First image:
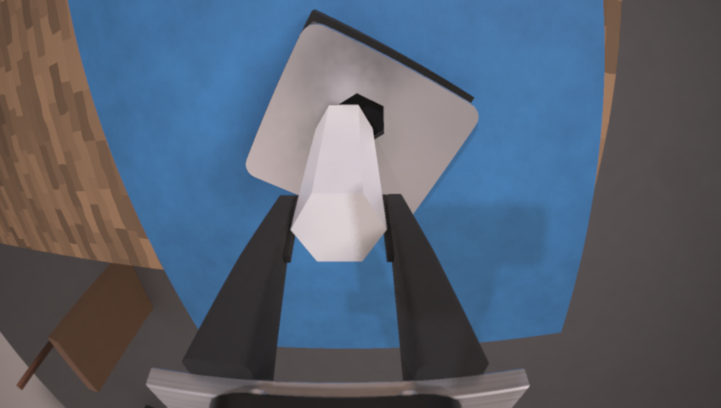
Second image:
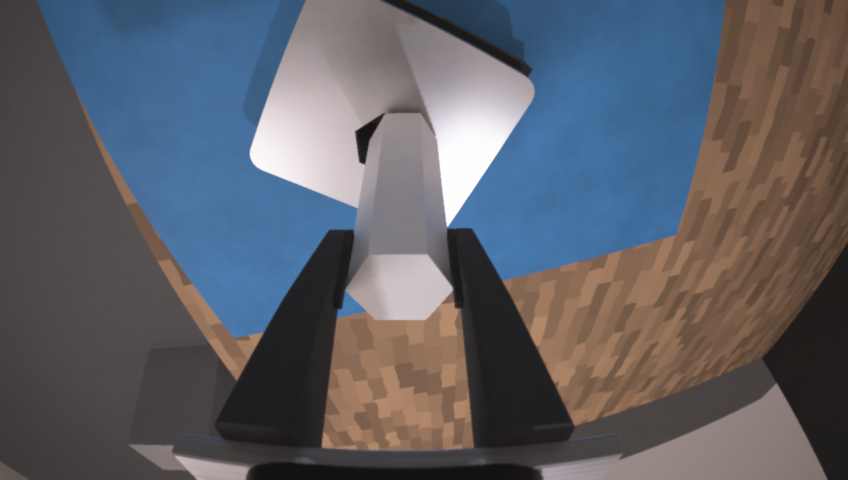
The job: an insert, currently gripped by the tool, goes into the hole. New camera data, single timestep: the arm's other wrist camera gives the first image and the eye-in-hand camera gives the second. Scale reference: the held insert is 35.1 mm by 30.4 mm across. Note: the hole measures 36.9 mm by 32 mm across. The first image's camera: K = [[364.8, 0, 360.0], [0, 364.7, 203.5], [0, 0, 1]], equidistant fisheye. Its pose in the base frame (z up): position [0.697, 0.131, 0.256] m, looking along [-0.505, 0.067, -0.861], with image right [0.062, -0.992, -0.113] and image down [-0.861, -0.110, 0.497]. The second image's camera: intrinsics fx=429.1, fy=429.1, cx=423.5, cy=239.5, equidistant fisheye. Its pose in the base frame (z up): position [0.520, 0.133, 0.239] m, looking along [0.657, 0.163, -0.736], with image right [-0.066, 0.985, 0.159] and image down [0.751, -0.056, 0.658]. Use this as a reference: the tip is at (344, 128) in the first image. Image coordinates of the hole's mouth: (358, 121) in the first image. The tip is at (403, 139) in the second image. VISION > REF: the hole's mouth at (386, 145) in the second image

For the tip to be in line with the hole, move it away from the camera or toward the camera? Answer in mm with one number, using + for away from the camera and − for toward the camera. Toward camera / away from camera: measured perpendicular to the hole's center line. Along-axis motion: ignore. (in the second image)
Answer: 5
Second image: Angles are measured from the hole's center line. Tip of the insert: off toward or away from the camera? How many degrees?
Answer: Toward, 2.2°
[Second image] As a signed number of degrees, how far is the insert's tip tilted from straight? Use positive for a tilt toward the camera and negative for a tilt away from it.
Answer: +2.2°
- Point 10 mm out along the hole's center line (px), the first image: (358, 127)
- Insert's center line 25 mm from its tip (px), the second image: (402, 163)
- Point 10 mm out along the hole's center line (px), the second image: (385, 153)
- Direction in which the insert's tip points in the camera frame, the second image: [-0.03, -0.64, 0.77]
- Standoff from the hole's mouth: 2 mm
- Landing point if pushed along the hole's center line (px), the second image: (403, 138)
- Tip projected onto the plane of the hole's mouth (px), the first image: (344, 127)
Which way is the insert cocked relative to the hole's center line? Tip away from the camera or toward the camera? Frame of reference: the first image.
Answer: Away
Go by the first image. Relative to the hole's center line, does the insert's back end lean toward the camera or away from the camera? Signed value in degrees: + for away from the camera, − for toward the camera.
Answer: -2.2
